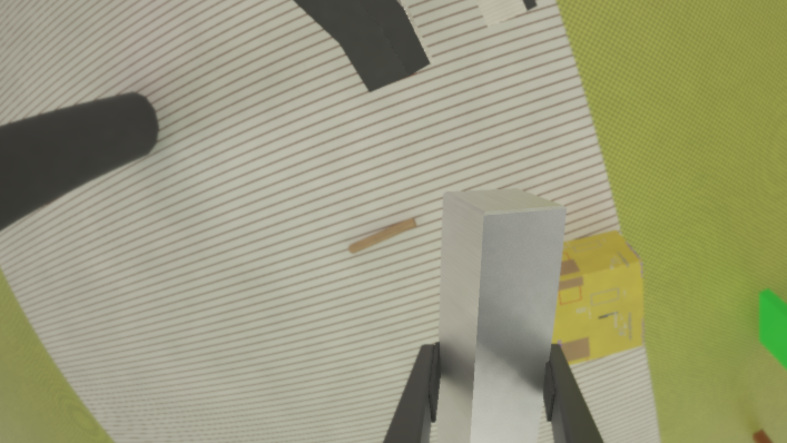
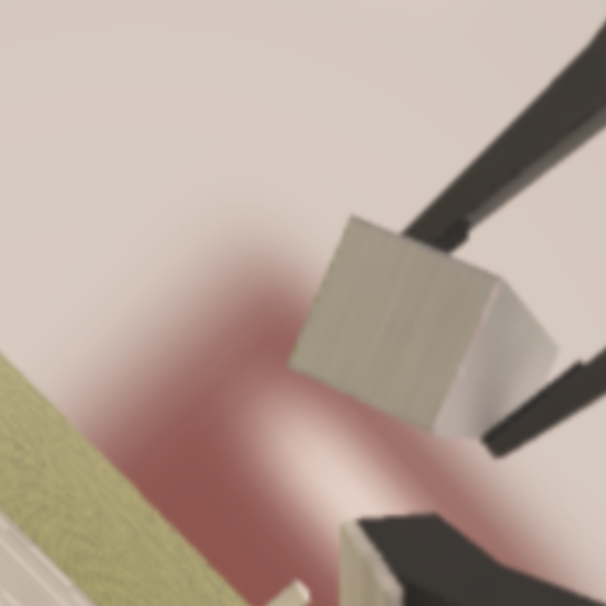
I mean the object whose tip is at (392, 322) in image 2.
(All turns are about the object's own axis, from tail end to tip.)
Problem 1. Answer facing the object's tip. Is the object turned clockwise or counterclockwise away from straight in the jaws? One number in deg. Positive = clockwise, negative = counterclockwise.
-28

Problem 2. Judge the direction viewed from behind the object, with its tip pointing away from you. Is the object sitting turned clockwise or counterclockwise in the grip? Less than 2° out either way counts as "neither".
clockwise

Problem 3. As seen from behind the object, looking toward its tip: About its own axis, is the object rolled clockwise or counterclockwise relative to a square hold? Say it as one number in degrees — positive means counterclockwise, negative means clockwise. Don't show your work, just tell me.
-28

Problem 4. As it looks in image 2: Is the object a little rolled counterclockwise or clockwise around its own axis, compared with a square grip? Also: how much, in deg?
28° counterclockwise
